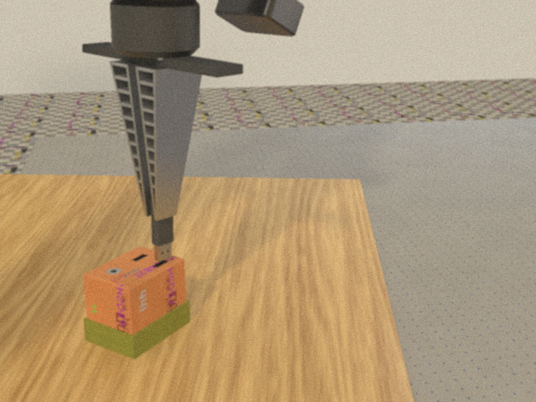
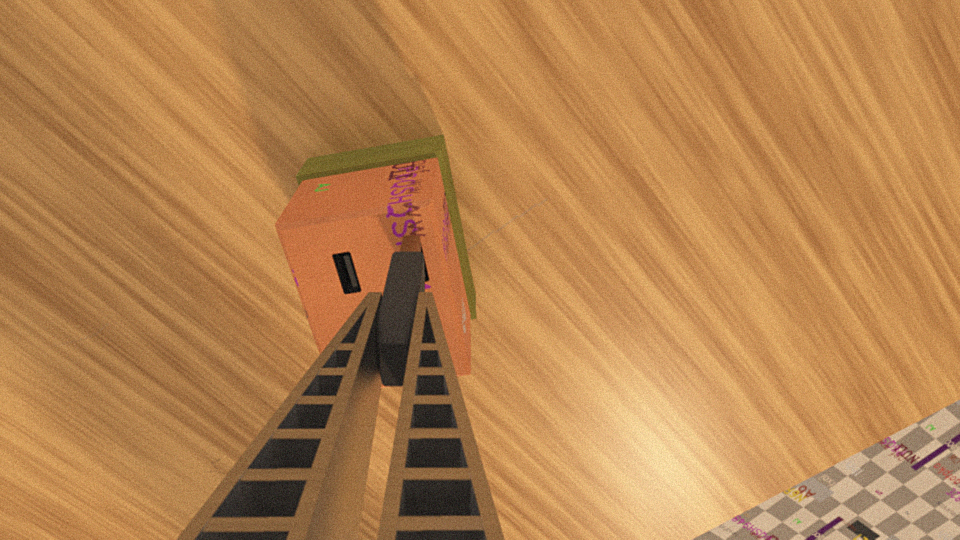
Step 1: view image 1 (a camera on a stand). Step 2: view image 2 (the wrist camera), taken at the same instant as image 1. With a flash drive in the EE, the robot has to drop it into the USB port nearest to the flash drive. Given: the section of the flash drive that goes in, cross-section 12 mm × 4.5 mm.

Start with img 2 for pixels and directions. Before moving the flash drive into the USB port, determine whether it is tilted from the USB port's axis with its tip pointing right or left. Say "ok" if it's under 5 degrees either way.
ok

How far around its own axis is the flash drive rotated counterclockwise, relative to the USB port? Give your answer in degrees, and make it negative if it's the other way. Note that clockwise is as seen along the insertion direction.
-11

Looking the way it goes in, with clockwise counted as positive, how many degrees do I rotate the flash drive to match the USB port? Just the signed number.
-11

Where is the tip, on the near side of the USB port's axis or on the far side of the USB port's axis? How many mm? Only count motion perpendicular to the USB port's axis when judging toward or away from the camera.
3.0 mm to the near side

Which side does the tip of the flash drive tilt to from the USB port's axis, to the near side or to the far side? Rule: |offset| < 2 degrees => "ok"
ok

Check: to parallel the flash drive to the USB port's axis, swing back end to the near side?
no

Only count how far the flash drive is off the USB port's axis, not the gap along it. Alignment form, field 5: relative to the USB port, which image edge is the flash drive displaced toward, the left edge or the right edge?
Left edge

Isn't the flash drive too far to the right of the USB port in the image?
No

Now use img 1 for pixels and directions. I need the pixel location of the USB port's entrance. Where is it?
(160, 263)

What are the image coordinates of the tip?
(163, 258)

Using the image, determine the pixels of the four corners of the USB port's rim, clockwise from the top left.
(151, 266), (163, 259), (169, 261), (157, 267)

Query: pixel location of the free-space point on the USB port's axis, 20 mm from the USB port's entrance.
(159, 237)

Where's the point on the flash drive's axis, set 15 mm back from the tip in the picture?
(162, 238)

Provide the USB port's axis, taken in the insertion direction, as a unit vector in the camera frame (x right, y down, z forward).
[0.00, 0.94, 0.34]

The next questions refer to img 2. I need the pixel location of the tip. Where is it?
(412, 256)

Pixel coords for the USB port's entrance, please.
(415, 262)

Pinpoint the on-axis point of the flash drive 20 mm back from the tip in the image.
(406, 292)

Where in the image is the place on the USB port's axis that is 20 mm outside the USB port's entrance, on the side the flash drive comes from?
(409, 300)

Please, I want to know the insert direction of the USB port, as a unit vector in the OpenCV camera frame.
[-0.02, -0.46, 0.89]

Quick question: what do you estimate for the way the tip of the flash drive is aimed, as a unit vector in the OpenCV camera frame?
[-0.02, -0.44, 0.90]

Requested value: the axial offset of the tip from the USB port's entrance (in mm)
2.5

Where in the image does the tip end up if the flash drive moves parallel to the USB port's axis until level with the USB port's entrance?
(413, 251)

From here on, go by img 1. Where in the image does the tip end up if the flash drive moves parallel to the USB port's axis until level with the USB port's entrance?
(163, 262)
